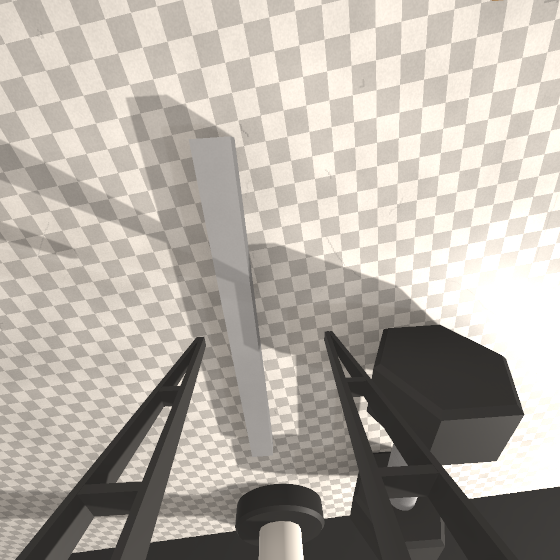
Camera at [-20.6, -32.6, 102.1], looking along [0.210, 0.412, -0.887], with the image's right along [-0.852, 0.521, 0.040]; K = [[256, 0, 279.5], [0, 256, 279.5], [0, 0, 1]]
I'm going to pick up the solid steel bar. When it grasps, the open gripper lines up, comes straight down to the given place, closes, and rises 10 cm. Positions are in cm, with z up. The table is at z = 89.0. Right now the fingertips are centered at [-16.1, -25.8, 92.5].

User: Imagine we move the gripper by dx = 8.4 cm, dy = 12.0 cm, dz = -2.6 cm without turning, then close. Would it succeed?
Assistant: No
